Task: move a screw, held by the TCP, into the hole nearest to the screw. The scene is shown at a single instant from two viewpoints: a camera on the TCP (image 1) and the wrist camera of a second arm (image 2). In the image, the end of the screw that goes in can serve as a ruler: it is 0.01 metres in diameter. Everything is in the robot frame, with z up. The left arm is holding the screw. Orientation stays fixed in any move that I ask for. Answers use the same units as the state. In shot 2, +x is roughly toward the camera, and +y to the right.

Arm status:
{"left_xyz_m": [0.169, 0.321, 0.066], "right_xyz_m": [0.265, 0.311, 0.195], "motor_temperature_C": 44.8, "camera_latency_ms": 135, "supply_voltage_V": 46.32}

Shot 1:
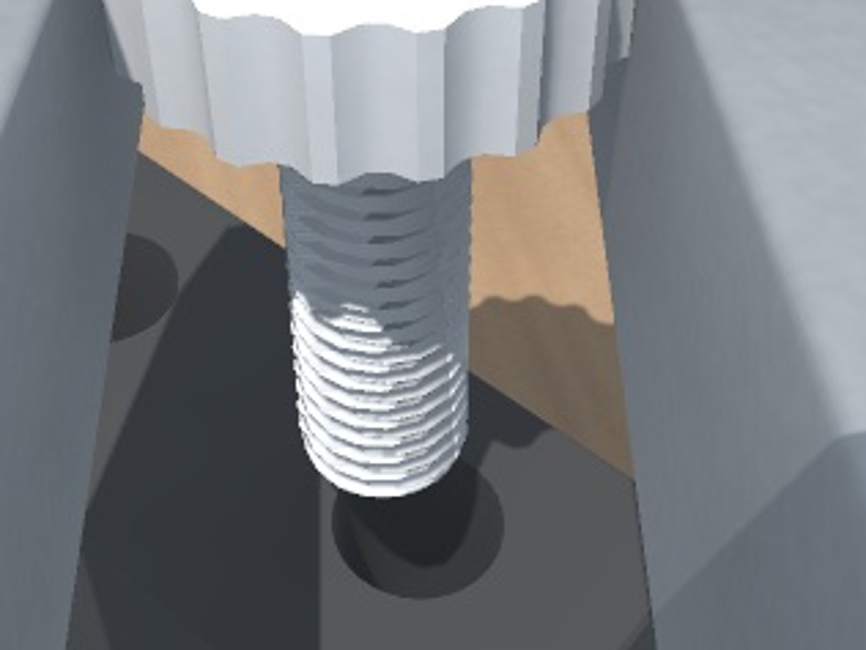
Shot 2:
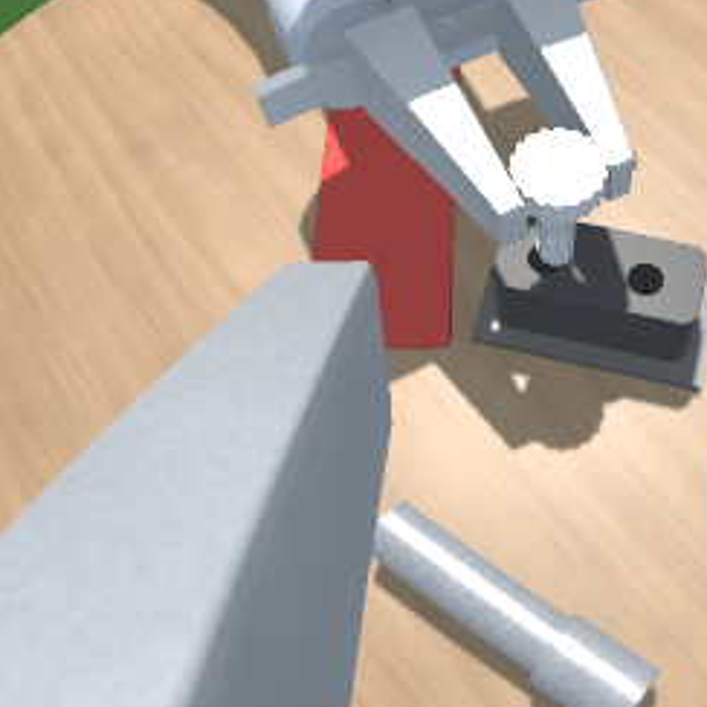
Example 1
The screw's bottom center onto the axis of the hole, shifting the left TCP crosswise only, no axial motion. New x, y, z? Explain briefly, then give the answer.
Now at [0.169, 0.321, 0.066]
Move by [-0.001, -0.003, 0.000]
x: 0.169 - 0.001 = 0.168
y: 0.321 - 0.003 = 0.318
z: 0.066 + 0.000 = 0.066
Final answer: [0.168, 0.318, 0.066]
